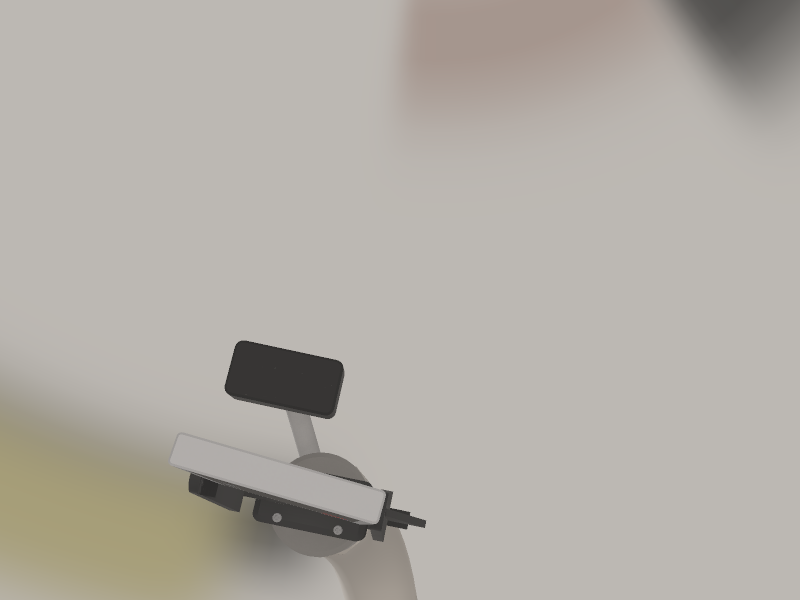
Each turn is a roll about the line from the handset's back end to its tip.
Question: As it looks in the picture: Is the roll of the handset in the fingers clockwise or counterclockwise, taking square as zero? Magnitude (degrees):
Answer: clockwise, 4°
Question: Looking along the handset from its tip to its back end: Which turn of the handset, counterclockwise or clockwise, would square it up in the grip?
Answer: counterclockwise
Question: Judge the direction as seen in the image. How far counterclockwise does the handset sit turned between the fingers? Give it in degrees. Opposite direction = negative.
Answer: -4
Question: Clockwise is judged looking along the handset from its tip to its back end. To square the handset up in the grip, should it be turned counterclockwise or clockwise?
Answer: counterclockwise
